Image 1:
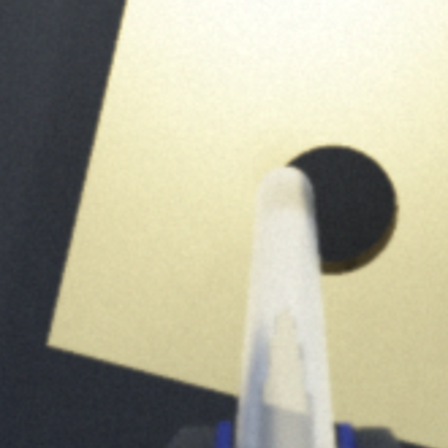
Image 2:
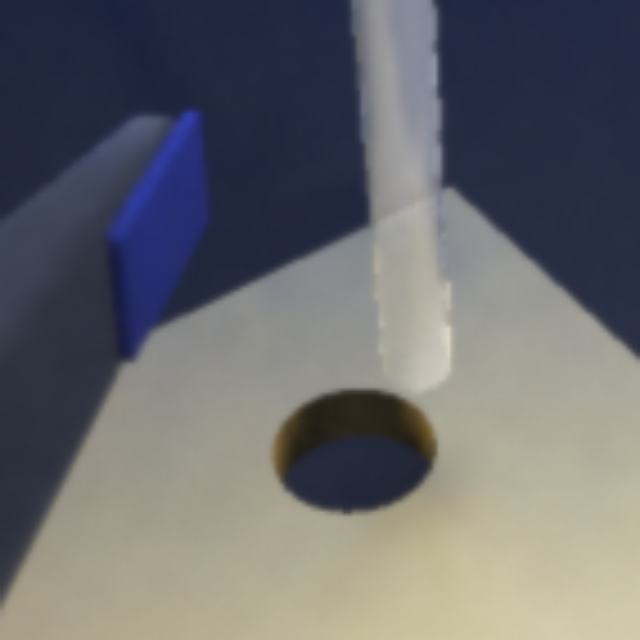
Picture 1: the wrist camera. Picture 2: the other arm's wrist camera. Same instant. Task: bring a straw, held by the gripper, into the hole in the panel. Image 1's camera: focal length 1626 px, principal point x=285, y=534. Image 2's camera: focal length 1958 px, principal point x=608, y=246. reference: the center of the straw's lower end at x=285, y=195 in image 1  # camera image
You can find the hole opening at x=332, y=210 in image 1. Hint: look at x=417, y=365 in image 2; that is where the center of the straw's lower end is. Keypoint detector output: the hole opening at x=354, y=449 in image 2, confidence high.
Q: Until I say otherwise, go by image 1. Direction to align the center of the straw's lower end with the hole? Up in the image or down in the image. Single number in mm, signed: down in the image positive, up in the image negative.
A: 3.5
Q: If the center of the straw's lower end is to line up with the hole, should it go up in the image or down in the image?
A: Down
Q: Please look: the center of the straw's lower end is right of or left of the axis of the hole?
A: Left
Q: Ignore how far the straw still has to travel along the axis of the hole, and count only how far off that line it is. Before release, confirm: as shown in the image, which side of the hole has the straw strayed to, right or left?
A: Left
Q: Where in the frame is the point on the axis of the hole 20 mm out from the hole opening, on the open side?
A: x=336, y=249
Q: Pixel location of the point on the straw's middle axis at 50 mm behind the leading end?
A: x=285, y=312
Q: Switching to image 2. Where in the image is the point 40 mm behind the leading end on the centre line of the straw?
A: x=393, y=8
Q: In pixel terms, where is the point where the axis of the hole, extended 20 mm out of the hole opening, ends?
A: x=339, y=296
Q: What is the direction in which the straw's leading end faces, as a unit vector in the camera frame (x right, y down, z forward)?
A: [-0.02, 0.72, 0.69]
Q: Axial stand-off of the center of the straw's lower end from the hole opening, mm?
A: 9.0 mm
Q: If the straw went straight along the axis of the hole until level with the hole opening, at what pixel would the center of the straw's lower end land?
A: x=421, y=431
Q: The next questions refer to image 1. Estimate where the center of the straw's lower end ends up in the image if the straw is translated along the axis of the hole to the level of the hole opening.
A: x=285, y=180
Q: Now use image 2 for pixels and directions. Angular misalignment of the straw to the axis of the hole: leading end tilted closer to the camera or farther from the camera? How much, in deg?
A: Farther, 0.3°
